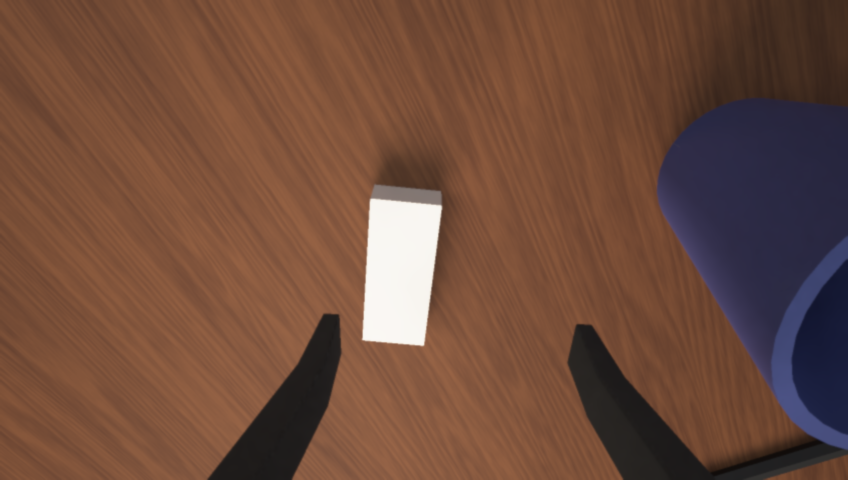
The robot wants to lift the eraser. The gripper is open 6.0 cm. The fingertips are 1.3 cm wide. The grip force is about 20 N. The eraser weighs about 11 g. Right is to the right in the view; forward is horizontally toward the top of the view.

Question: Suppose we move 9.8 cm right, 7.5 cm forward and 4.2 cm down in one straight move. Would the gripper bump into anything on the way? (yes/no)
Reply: yes
